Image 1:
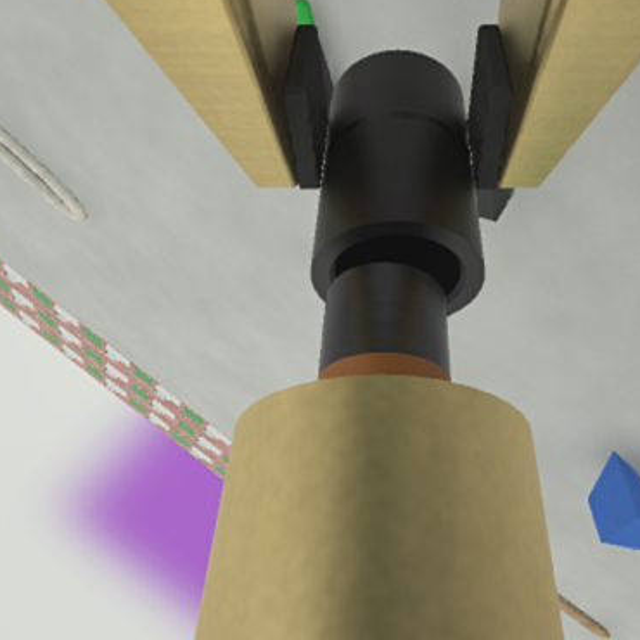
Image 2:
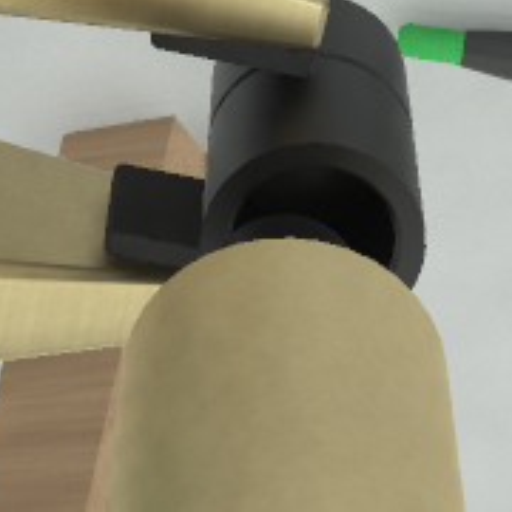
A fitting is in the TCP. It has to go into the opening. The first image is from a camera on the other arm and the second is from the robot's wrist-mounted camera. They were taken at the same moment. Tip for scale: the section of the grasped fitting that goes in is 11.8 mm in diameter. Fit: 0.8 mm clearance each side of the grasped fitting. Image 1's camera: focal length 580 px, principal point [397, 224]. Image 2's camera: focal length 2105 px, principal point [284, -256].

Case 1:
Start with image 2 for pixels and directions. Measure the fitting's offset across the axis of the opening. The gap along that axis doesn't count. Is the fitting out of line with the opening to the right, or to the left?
left

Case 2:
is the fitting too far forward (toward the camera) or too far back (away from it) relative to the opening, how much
too far back, 0.6 mm
